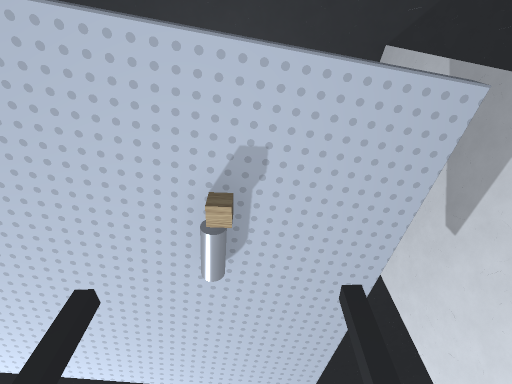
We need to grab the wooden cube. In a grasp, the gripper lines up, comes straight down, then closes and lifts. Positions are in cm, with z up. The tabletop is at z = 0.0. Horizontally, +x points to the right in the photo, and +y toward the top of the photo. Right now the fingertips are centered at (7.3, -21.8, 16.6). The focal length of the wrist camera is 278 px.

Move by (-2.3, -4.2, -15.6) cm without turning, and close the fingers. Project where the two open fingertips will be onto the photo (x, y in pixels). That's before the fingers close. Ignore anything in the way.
(162, 191) and (270, 188)

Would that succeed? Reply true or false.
false
